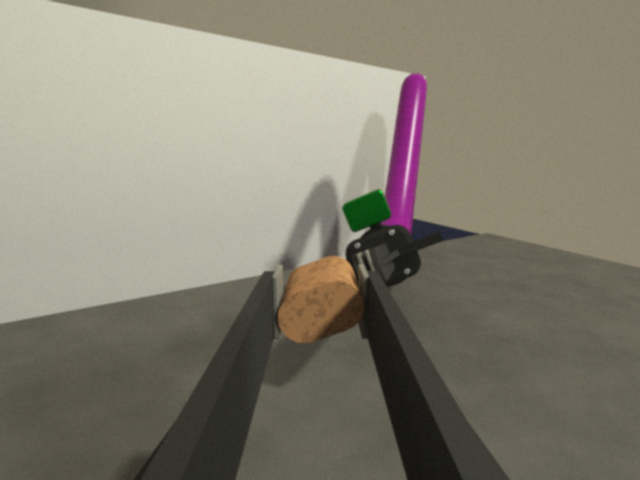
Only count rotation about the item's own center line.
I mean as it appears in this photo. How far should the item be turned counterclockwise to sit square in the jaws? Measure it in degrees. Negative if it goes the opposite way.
-20
